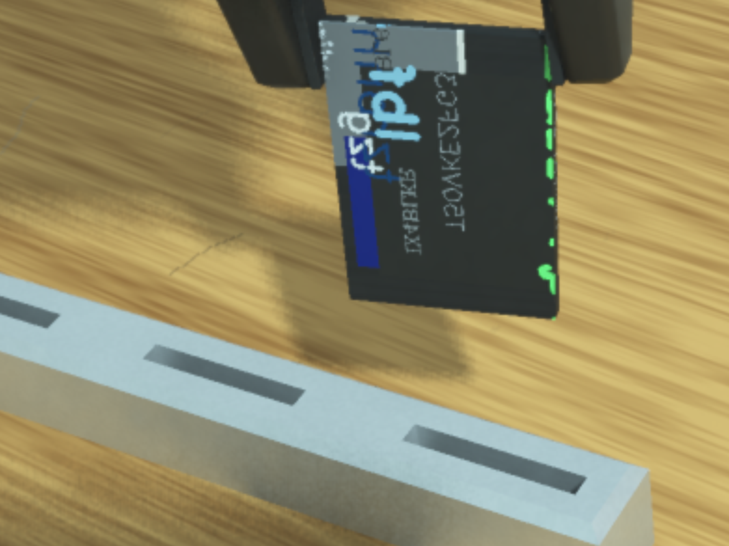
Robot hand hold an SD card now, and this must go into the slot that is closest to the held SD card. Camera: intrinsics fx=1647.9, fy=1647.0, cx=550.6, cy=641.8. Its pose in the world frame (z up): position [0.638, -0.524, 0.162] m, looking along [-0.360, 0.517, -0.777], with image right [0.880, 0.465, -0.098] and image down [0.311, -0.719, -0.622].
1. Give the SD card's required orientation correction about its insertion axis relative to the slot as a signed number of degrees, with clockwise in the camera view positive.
16°
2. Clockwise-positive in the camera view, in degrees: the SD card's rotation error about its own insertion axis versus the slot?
-16°
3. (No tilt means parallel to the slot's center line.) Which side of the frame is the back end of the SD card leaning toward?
Right
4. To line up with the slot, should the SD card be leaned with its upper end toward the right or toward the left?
Its upper end should be leaned toward the left.
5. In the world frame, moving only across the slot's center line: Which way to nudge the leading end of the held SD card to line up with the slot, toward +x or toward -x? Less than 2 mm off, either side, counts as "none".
none
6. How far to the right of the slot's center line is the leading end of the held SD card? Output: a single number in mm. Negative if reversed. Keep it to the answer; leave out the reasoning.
-1.4
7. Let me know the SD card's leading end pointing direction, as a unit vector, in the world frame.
[0.01, -0.18, -0.98]
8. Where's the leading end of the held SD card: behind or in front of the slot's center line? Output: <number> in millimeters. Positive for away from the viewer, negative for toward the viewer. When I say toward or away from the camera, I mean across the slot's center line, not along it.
-1.5
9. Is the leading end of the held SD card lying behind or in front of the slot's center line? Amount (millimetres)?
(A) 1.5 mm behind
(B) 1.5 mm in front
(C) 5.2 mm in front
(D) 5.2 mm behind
B
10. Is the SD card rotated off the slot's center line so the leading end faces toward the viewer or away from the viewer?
toward
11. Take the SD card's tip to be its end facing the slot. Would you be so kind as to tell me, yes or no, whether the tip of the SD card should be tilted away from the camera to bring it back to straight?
Yes
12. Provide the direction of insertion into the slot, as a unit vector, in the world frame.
[0.00, 0.00, -1.00]
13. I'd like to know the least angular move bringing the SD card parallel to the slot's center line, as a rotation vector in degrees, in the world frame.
[10, 0, 0]
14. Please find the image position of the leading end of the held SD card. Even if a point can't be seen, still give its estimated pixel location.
(453, 305)
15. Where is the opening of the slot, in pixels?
(493, 458)
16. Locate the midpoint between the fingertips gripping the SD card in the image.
(442, 76)
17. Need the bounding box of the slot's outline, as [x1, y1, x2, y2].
[401, 423, 587, 494]
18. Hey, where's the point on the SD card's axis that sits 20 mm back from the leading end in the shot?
(443, 138)
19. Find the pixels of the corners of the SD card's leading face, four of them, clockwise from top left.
(355, 291), (559, 311), (555, 321), (349, 300)
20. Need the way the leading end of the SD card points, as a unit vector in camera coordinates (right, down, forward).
[0.02, 0.74, 0.67]
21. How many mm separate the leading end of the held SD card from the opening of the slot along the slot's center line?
26.2 mm
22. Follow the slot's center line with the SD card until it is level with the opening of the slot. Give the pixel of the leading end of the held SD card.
(483, 468)
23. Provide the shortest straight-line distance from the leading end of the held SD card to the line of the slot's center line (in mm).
2.0
